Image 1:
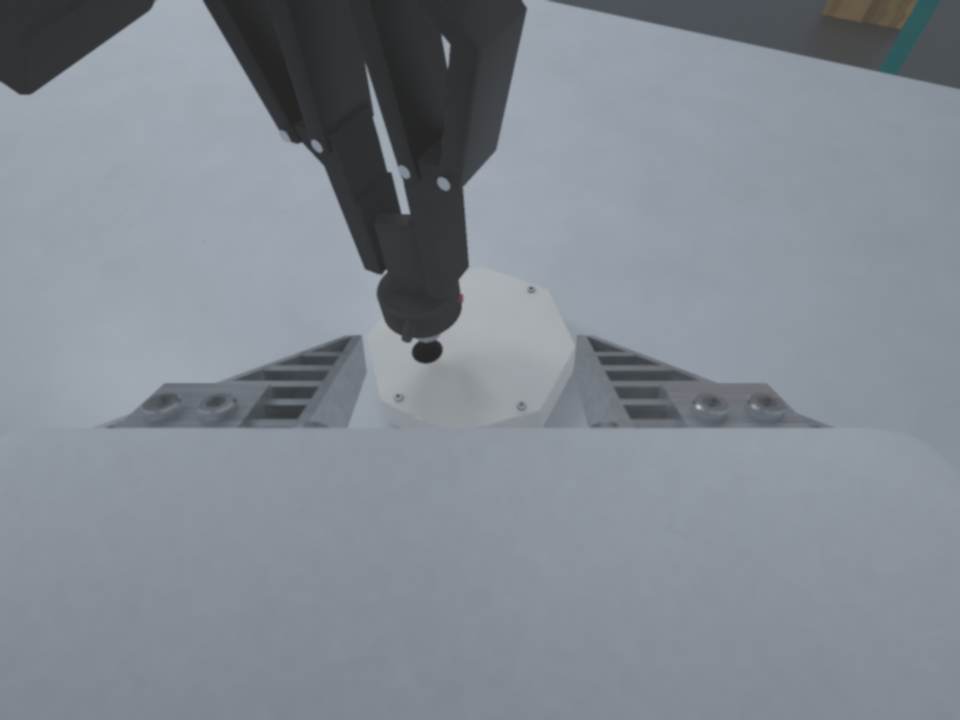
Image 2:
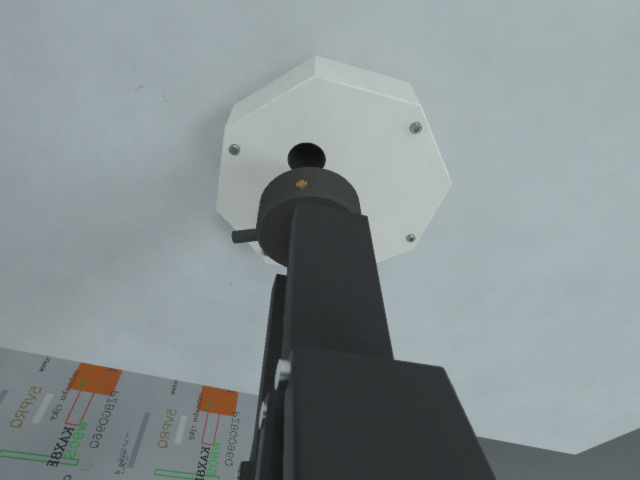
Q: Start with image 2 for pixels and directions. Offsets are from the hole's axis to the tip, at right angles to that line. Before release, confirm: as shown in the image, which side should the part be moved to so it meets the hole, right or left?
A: Left
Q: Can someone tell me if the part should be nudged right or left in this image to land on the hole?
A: It should be nudged left.
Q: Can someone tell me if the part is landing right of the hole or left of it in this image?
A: It's landing right of it.
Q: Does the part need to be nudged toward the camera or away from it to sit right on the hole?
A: Toward it
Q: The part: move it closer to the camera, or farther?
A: Closer
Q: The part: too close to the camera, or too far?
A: Too far
